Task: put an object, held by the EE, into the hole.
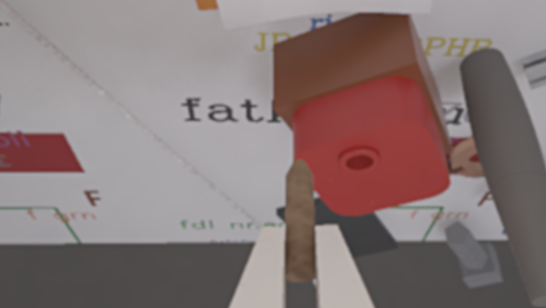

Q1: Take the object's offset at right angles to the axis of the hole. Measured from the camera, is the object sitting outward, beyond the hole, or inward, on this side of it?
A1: Inward
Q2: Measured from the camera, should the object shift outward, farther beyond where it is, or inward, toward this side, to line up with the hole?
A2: Outward
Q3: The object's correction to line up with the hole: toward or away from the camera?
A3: Away
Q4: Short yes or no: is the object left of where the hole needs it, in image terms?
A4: Yes
